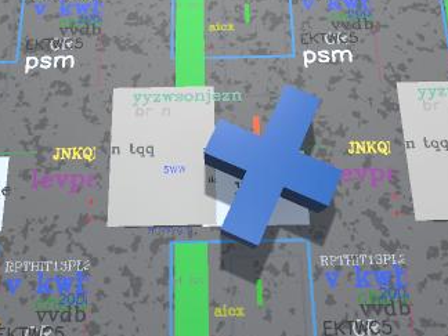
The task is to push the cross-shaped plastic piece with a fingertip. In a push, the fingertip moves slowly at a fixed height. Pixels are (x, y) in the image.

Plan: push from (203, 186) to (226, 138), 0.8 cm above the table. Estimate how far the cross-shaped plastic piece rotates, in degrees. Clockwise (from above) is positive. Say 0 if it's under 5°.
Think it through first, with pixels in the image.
In the image, it goes mostly up.
The center of mass is at (270, 167).
The push's line passes left of the center of mass.
Pushing up, left of the center of mass, turns it clockwise.
Answer: 32
